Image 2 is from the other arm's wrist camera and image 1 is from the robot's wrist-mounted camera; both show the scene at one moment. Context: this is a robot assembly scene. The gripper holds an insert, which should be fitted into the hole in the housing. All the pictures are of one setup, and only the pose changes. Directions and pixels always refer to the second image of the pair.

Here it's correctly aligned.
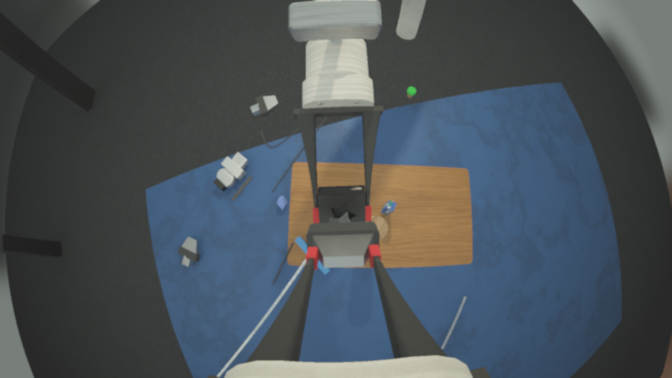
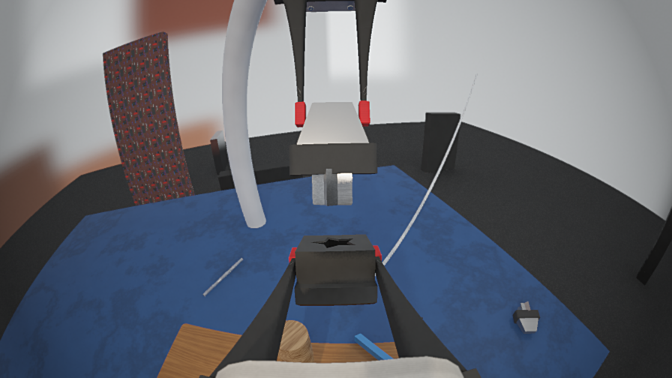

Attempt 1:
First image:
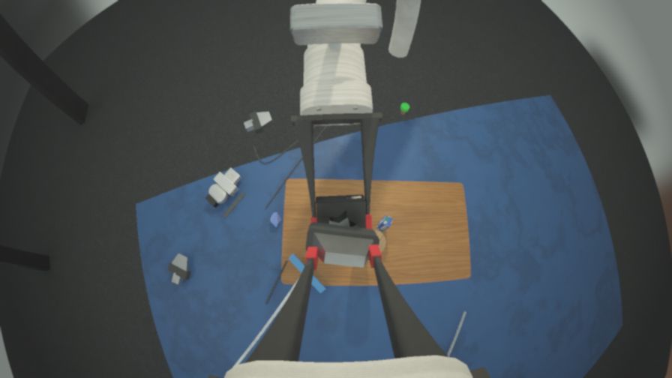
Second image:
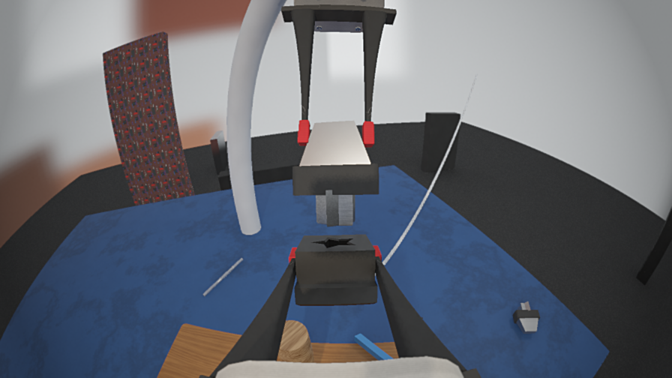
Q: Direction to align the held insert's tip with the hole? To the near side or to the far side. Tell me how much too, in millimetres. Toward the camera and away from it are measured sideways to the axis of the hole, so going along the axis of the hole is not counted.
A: near side, 1.3 mm
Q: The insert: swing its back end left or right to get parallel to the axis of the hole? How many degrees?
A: 0°
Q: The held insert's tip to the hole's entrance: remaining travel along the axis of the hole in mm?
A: 11.7 mm

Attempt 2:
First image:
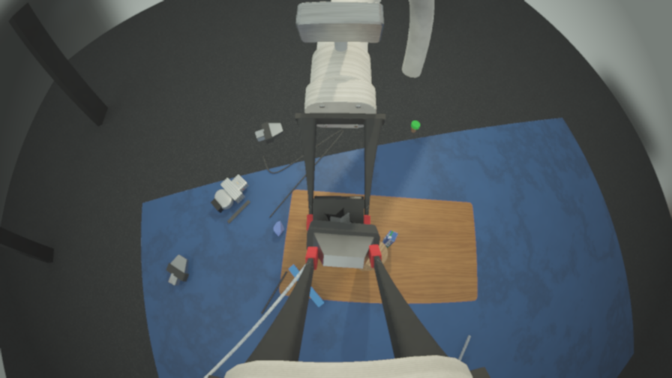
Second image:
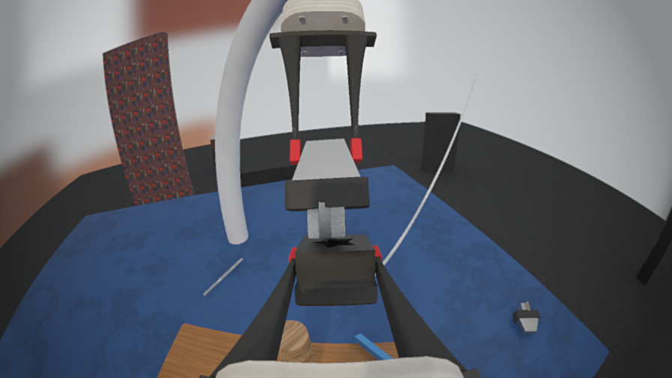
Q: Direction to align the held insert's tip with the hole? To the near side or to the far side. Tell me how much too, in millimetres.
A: near side, 1.0 mm
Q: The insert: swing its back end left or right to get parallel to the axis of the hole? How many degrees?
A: right, 1°
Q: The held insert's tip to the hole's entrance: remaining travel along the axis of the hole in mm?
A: 2.7 mm
